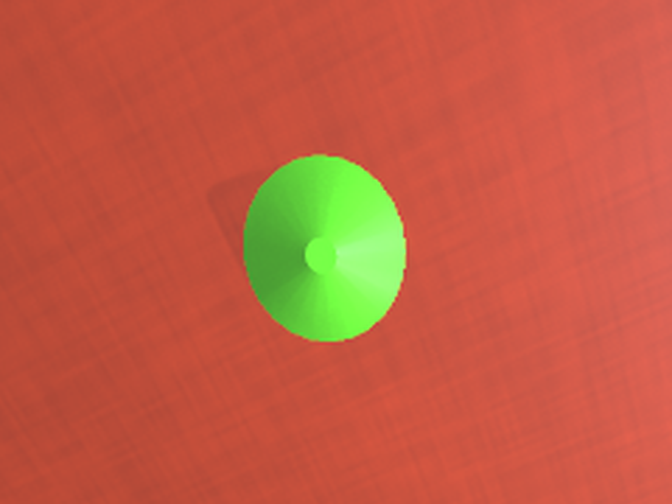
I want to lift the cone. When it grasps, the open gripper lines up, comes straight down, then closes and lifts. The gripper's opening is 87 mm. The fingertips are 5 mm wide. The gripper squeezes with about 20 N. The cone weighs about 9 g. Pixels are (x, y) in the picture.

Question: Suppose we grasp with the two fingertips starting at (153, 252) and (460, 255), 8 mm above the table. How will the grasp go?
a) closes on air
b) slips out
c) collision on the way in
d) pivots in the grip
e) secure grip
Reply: b
